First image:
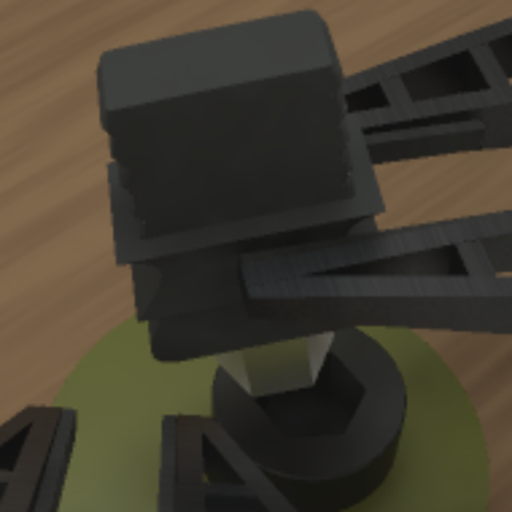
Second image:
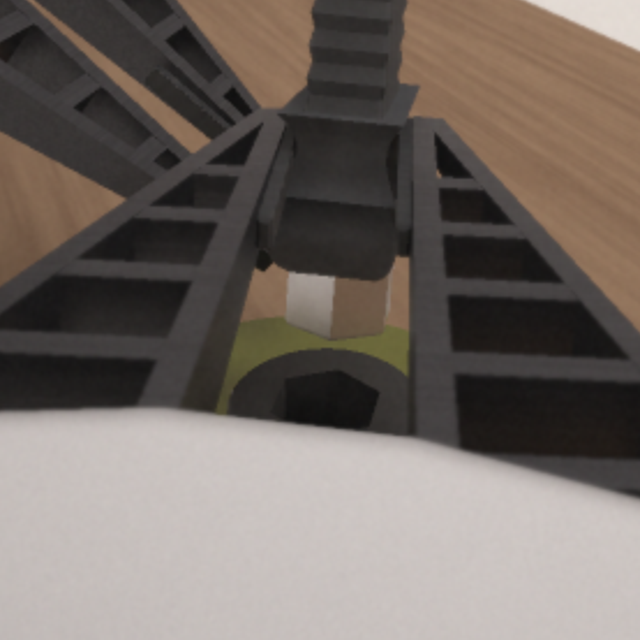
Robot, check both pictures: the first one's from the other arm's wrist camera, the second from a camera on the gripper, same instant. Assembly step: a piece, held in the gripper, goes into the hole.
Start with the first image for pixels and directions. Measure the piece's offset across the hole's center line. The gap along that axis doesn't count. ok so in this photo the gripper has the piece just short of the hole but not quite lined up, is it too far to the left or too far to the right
too far to the left

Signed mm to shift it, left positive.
-5.9 mm

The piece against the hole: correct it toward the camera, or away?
away

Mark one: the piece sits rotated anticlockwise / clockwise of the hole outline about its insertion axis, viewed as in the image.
anticlockwise

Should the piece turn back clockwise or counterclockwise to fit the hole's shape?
clockwise

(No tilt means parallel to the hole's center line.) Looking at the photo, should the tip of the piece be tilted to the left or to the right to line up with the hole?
To the left.

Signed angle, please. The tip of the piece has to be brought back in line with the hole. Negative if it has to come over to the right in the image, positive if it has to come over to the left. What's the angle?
8.2°
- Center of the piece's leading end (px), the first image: (275, 351)
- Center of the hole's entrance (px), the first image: (309, 393)
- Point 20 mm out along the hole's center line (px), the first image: (316, 318)
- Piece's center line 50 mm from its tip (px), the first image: (225, 112)
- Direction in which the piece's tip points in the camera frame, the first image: [0.16, 0.53, 0.83]
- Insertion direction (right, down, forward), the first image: [0.01, 0.54, 0.84]
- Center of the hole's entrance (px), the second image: (326, 401)
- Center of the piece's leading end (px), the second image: (338, 318)
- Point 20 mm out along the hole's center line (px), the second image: (330, 294)
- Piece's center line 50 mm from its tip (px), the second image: (362, 17)
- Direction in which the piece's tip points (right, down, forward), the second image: [-0.09, 0.98, 0.20]
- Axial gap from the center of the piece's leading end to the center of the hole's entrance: 12.1 mm
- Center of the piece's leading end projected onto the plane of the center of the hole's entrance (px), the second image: (335, 381)
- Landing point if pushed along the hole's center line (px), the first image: (273, 394)

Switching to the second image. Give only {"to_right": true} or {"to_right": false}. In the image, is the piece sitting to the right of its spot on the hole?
{"to_right": true}

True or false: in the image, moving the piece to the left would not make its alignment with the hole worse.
True

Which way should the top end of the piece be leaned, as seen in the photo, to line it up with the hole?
Left

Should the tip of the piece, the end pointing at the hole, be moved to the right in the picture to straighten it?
Yes
